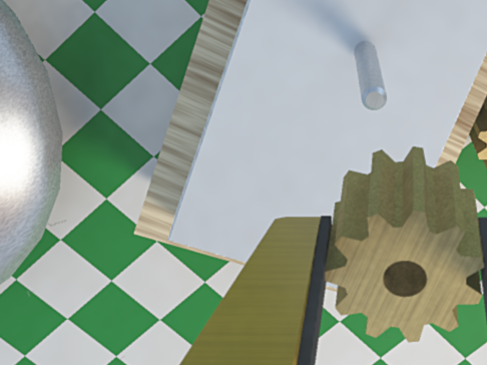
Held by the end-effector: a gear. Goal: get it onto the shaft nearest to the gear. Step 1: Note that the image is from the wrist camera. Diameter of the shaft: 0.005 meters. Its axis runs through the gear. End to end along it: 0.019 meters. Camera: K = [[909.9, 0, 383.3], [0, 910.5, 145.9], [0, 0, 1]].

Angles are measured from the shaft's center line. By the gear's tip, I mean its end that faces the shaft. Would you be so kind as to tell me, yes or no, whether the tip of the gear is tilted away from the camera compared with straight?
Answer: No
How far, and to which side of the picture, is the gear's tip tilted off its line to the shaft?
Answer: 6° to the right
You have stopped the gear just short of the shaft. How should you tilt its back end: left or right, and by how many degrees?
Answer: Right, 6°
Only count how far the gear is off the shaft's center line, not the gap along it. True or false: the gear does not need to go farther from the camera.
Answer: True
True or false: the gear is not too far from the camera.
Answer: False
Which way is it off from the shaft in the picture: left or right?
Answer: Right
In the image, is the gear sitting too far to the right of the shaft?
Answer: Yes
